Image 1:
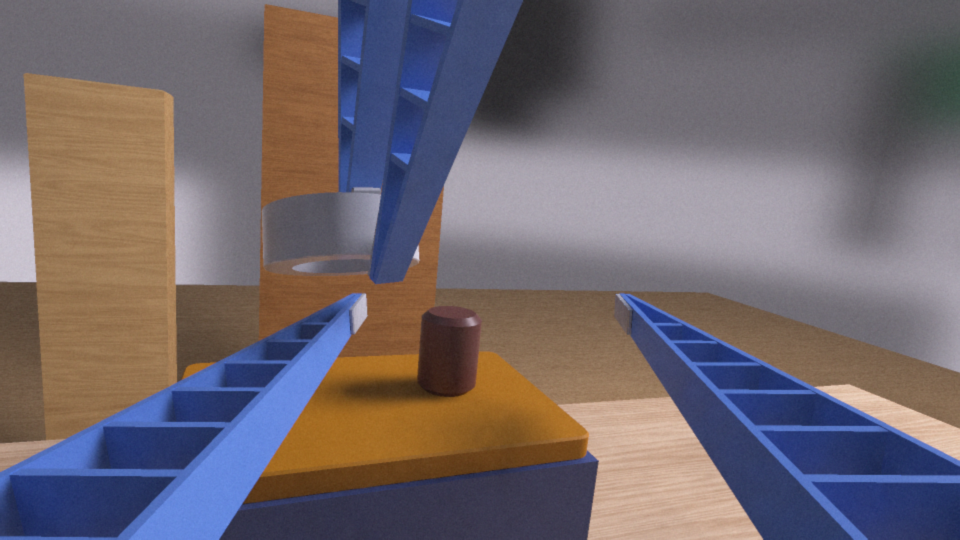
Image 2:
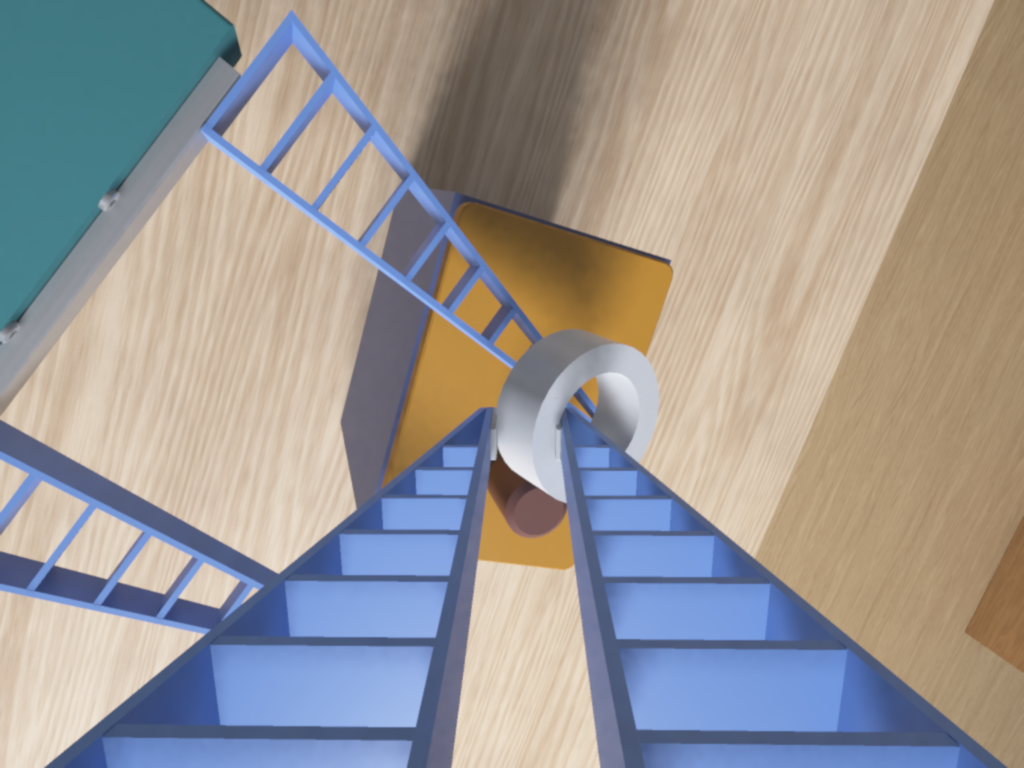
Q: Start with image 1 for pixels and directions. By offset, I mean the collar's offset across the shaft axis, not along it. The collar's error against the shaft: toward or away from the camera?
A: Toward
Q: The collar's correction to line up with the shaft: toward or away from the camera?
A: Away
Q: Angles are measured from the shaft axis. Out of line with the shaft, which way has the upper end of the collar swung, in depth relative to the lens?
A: Away from the lens
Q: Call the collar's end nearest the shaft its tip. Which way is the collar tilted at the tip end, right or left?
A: Right
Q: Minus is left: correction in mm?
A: 31.6 mm
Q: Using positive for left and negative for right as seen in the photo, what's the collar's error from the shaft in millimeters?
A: +31.6 mm
